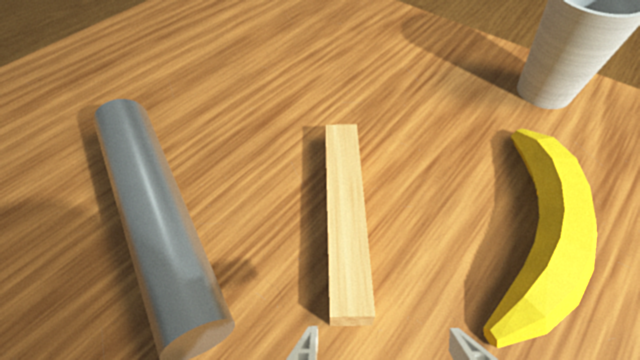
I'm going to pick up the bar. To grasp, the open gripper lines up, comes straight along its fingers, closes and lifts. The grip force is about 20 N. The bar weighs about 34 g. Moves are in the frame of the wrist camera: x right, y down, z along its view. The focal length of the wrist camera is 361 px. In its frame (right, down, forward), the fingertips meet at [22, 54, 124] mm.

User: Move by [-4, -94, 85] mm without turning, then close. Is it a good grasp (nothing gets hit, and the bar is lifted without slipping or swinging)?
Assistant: No

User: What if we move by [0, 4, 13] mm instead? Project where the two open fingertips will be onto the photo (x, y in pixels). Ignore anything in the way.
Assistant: [317, 331] and [436, 333]
